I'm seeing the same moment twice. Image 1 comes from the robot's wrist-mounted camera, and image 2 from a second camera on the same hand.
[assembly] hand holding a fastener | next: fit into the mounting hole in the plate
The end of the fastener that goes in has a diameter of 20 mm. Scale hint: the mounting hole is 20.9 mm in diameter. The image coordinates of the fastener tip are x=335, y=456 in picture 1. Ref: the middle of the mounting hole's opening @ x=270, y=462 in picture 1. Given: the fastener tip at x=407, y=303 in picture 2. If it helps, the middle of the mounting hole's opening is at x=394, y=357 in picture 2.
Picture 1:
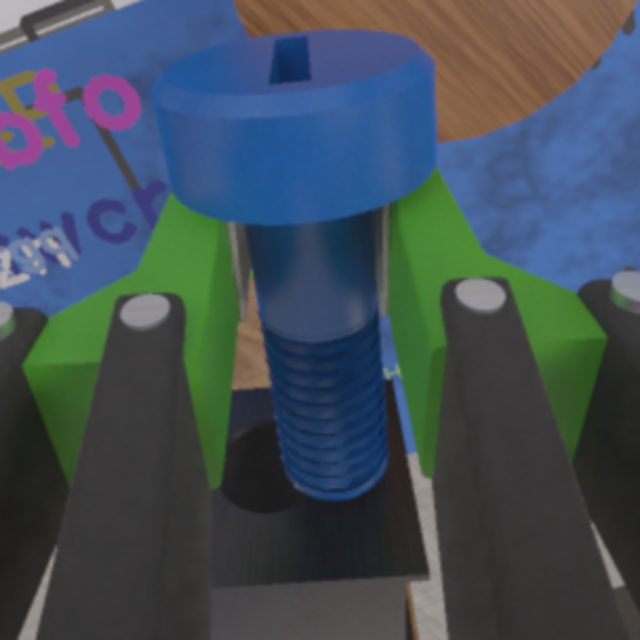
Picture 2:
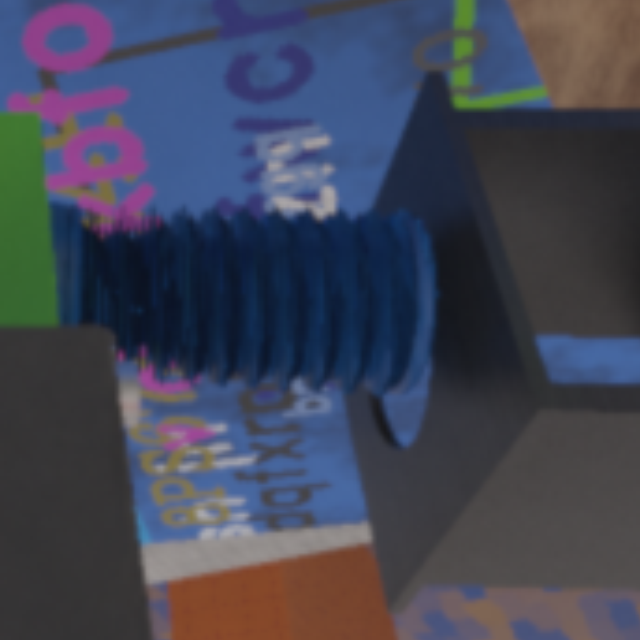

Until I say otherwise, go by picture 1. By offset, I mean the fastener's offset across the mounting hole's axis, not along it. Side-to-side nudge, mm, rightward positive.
-12 mm

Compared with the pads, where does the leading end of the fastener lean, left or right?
right

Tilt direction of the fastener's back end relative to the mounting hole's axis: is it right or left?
left

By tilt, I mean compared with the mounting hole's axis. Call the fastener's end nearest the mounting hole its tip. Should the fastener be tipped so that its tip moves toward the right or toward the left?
Its tip should move toward the left.

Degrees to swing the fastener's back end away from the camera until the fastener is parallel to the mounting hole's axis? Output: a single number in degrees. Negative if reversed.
-3

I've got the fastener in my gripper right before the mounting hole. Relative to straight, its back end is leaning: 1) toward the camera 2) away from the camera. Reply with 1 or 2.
2

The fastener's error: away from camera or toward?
Toward the camera.

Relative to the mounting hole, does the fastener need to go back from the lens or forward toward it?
Back from the lens, 2 mm.
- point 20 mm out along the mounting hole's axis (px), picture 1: x=259, y=386
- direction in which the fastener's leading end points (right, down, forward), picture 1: [0.10, 0.90, 0.43]
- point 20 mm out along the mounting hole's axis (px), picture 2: x=217, y=355
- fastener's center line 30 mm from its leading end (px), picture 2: x=117, y=293
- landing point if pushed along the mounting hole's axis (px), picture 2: x=431, y=304
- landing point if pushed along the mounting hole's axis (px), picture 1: x=336, y=465

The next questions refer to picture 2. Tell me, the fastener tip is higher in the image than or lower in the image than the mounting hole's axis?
higher

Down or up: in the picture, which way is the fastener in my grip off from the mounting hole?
up

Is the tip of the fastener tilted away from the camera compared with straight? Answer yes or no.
no

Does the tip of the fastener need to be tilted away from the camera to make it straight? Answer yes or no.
yes
